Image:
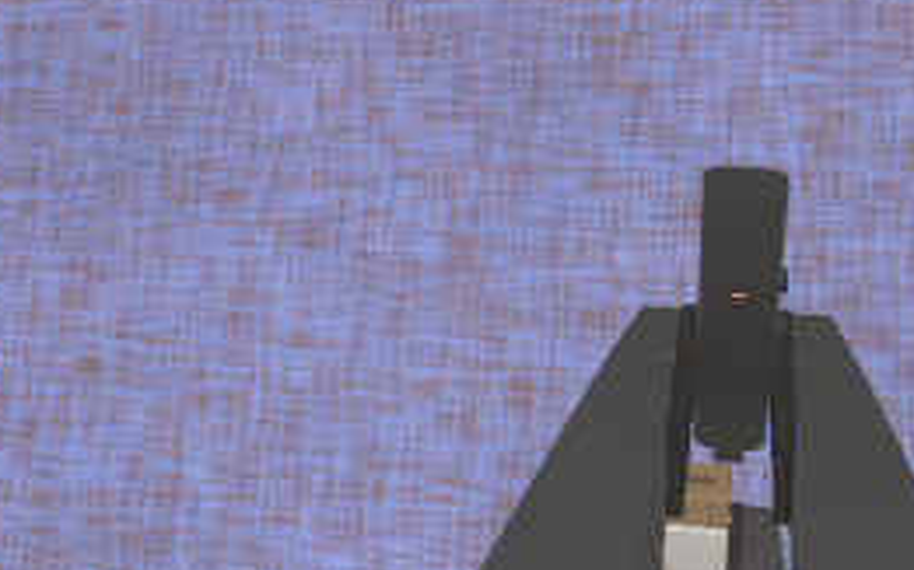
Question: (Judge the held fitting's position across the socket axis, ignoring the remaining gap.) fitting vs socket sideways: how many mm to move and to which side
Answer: 3.4 mm, left
